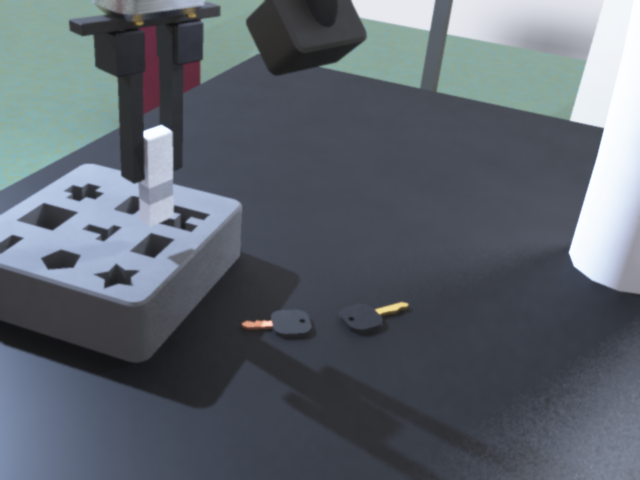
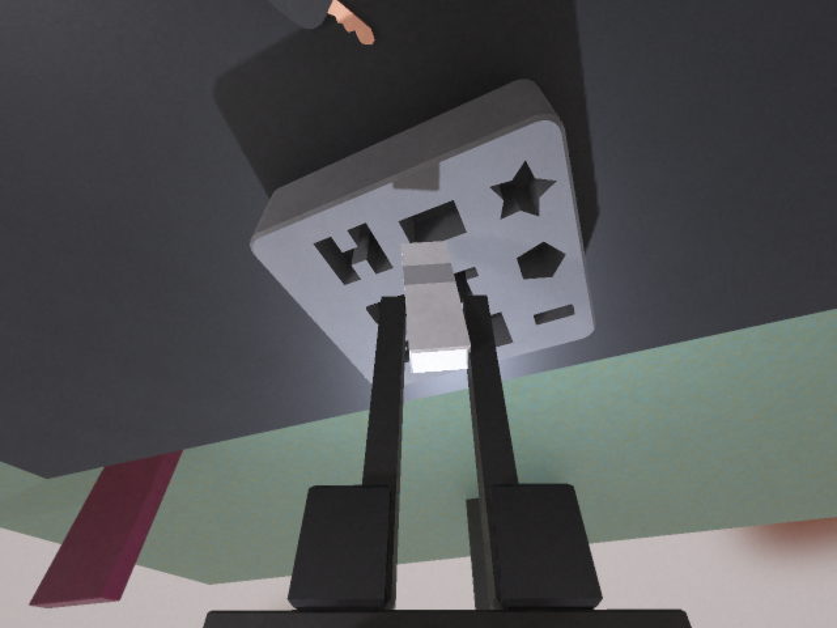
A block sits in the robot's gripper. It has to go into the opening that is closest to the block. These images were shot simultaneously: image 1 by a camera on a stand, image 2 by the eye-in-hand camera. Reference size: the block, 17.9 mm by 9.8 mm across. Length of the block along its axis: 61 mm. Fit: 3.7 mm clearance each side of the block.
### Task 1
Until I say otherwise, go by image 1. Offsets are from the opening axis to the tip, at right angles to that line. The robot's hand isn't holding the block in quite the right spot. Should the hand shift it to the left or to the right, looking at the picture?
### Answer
It should shift it to the left.
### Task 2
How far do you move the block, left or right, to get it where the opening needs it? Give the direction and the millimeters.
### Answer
3 mm left
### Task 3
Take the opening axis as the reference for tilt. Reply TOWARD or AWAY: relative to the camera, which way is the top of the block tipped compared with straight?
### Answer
TOWARD
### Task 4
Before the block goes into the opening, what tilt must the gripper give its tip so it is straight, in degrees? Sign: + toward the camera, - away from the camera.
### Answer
+6.1°
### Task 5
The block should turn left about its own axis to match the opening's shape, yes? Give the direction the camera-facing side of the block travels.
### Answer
no
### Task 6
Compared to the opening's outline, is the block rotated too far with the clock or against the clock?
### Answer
with
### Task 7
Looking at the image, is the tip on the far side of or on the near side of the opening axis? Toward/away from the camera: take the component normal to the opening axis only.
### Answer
far side
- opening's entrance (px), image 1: [152, 245]
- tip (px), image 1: [156, 219]
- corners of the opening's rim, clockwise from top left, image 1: [129, 251], [150, 232], [174, 239], [154, 258]
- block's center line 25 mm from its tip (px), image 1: [156, 184]
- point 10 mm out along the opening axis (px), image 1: [152, 231]
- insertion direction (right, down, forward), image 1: [-0.09, 0.86, 0.51]
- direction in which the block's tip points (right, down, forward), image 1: [-0.11, 0.80, 0.59]
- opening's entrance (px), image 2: [433, 226]
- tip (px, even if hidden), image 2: [423, 251]
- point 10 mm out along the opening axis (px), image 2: [433, 240]
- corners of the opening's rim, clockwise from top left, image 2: [398, 221], [453, 199], [466, 232], [414, 251]
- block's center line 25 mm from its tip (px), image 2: [429, 288]
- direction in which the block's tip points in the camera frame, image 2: [-0.08, -0.66, 0.74]
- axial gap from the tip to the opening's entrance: 17 mm
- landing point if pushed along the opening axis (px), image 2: [422, 228]
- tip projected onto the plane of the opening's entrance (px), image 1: [157, 242]
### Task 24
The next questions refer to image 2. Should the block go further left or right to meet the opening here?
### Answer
right
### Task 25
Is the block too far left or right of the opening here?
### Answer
left
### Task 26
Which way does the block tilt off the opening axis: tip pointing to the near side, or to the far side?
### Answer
far side
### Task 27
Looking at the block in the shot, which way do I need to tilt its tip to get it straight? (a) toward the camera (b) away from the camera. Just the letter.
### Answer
a
